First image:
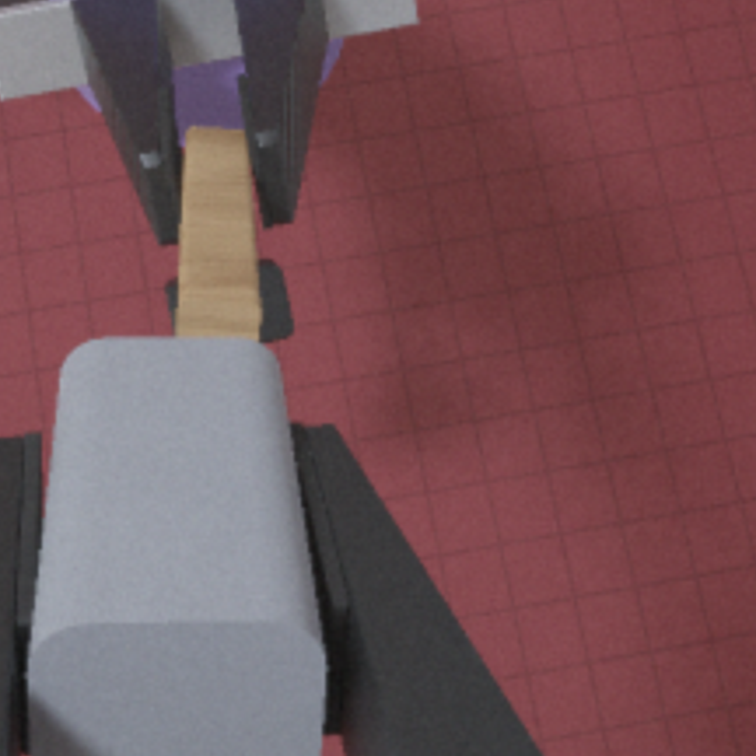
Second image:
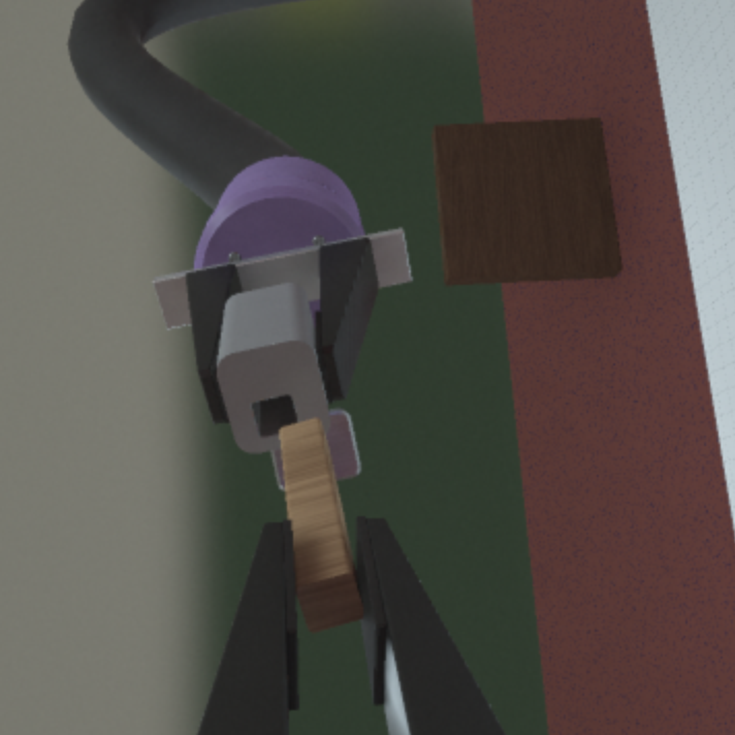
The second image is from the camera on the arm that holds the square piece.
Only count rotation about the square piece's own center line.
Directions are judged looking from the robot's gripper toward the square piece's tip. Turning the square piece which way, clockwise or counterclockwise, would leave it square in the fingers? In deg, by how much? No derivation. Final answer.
clockwise, 15 degrees
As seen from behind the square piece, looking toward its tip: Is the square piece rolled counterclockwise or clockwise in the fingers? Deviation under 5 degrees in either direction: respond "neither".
counterclockwise
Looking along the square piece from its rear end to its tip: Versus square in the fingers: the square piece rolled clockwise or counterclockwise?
counterclockwise
